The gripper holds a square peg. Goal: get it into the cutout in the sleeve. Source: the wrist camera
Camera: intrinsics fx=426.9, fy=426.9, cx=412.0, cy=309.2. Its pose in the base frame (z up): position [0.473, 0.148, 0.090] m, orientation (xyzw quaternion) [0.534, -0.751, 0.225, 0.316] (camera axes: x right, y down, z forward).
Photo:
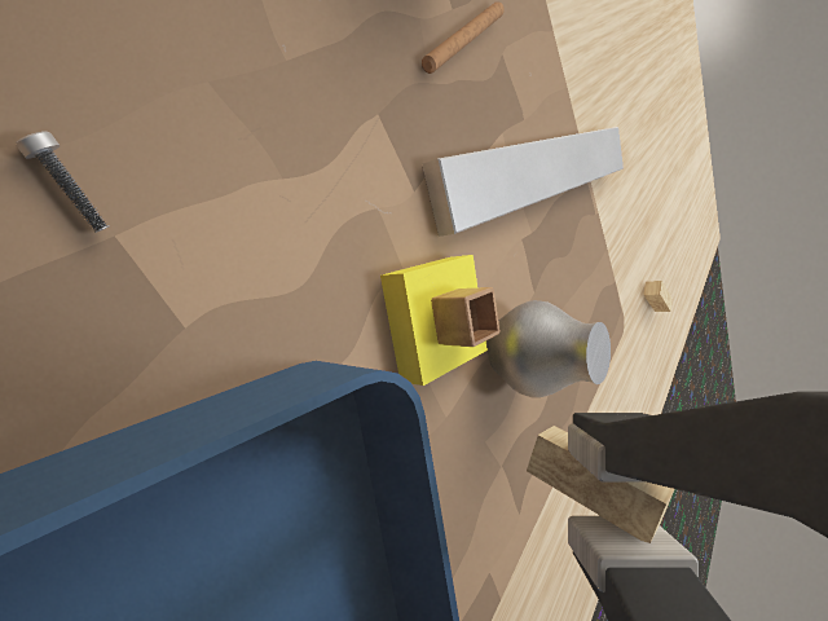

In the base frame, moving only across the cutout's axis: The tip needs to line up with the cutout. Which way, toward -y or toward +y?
-y
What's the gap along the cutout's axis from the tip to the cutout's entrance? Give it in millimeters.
18.3 mm
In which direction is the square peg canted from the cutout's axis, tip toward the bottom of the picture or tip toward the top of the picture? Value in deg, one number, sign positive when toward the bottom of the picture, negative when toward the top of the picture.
-17
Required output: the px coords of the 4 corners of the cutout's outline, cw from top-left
[468, 300], [492, 291], [497, 330], [474, 342]
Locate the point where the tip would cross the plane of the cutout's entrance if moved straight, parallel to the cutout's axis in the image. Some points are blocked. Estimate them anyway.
[488, 435]
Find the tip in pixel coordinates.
[540, 447]
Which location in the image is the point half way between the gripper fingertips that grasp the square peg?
[608, 484]
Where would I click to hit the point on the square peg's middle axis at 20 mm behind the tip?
[608, 485]
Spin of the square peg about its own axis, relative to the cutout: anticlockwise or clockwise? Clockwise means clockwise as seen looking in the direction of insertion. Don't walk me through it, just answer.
Clockwise
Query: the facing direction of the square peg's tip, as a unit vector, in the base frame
[0.32, -0.03, -0.95]
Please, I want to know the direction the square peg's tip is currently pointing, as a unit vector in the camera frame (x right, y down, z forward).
[-0.73, -0.31, 0.61]
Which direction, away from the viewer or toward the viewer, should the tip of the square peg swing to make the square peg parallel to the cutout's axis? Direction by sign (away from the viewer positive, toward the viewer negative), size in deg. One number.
8
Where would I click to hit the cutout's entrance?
[483, 316]
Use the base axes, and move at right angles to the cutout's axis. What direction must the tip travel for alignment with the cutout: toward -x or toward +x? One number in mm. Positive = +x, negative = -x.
37.4
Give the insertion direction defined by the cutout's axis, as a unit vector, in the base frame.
[0.00, 0.00, -1.00]
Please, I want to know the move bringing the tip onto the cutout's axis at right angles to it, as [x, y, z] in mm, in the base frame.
[37.4, -10.2, 0.0]
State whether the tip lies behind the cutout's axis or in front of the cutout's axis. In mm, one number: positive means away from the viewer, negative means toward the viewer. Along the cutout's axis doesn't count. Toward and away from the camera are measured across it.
9.7
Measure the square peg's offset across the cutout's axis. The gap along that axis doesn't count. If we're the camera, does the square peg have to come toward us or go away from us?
toward us
